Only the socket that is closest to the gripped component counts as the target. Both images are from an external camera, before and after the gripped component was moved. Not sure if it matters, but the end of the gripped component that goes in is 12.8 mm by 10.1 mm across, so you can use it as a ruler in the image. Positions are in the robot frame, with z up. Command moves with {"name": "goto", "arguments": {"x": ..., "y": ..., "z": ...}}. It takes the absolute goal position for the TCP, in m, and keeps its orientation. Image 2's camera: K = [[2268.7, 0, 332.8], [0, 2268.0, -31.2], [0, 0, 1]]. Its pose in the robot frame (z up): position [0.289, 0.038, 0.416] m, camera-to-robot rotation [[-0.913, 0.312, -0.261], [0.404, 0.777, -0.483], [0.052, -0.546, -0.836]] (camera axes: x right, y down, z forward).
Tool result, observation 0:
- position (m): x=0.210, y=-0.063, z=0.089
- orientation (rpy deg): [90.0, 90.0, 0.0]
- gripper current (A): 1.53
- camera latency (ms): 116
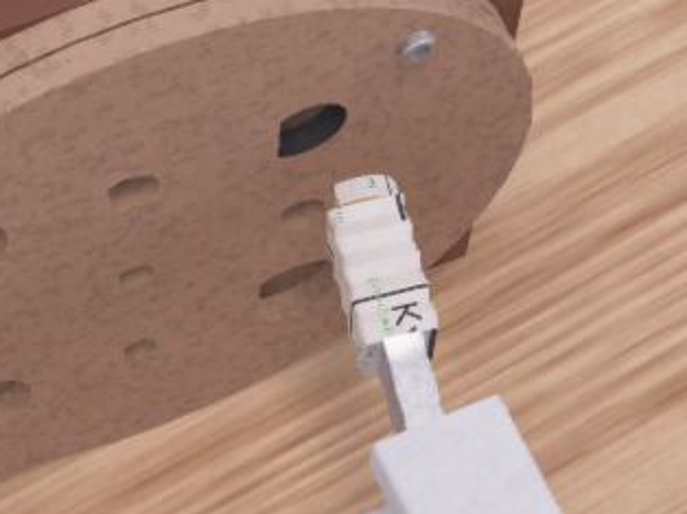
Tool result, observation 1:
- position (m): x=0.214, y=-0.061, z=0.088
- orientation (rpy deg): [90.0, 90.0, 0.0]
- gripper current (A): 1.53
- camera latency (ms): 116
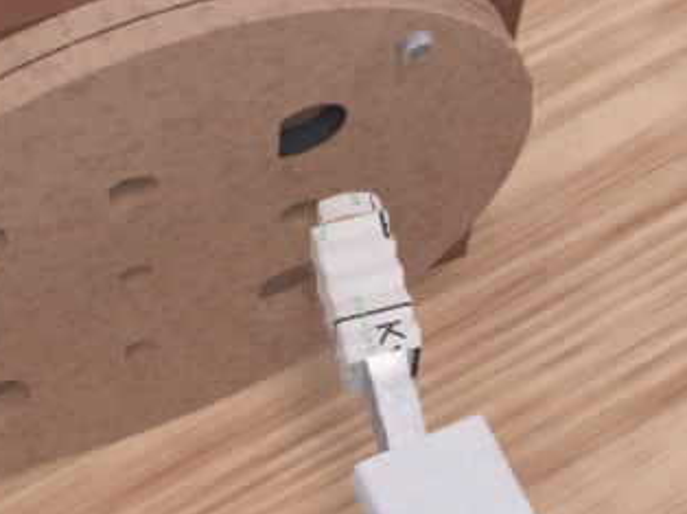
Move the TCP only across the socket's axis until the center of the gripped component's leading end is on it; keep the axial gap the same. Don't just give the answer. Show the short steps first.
Now at x=0.214, y=-0.061, z=0.088
Move by x=0.001, y=0.000, z=0.004
x: 0.214 + 0.001 = 0.215
y: -0.061 + 0.000 = -0.061
z: 0.088 + 0.004 = 0.092
Final answer: {"name": "goto", "arguments": {"x": 0.215, "y": -0.061, "z": 0.092}}
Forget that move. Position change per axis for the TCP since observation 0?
x=0.004, y=0.002, z=-0.001
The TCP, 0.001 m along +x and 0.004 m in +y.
{"name": "goto", "arguments": {"x": 0.215, "y": -0.057, "z": 0.088}}
